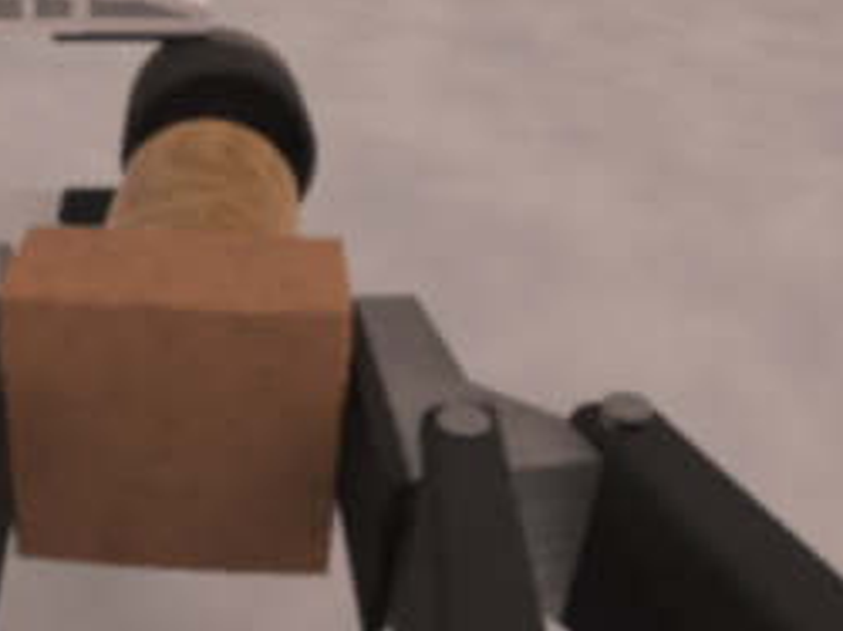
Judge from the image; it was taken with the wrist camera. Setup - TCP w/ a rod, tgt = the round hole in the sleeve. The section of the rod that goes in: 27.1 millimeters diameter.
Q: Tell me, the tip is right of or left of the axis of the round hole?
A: Left
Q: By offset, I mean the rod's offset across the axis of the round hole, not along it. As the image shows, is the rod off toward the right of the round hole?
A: No
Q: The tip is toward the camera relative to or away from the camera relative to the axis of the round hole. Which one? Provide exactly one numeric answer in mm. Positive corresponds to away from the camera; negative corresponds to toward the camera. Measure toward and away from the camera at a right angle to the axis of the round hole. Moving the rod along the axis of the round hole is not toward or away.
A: 3
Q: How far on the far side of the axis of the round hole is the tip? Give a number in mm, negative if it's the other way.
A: 3
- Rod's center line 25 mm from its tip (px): x=197, y=277
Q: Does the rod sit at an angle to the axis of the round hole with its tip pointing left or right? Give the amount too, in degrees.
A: 4 degrees right
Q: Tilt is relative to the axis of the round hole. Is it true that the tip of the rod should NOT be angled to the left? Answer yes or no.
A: no
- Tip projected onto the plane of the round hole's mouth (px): x=206, y=177
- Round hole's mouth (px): x=219, y=159
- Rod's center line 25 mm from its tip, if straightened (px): x=212, y=281
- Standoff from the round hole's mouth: 11 mm
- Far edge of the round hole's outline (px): x=224, y=239
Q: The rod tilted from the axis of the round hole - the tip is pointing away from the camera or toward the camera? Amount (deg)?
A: 2 degrees away
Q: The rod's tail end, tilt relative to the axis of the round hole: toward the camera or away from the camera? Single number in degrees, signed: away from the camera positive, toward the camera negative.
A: -2
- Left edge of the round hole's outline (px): x=130, y=165
